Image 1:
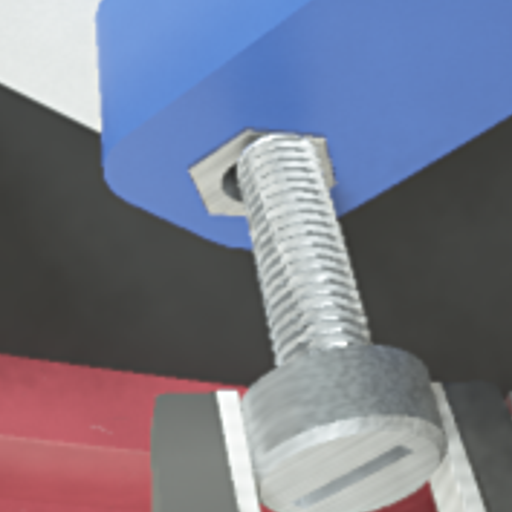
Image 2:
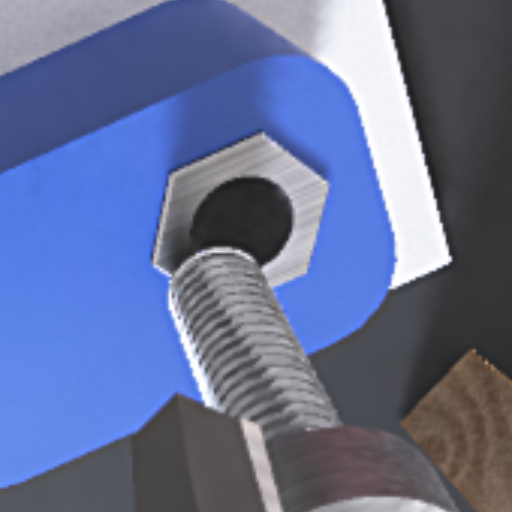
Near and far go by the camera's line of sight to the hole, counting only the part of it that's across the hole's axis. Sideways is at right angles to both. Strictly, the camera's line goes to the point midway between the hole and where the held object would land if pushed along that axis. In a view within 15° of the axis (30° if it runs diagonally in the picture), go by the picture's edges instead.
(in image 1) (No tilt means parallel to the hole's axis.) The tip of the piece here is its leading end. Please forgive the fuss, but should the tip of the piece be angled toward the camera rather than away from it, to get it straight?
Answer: Yes
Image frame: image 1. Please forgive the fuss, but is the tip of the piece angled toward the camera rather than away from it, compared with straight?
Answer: No
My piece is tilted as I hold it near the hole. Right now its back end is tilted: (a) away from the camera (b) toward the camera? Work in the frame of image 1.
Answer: b
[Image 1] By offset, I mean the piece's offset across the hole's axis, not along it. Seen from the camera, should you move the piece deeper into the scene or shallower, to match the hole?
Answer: Deeper
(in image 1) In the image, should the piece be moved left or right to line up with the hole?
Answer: Left
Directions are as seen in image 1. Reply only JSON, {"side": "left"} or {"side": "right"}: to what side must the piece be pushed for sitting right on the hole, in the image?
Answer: {"side": "left"}
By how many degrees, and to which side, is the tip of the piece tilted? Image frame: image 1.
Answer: 3° to the left
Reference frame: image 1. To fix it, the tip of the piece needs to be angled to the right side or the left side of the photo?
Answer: It needs to be angled to the right side.
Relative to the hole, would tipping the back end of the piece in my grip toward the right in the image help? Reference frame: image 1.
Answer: No
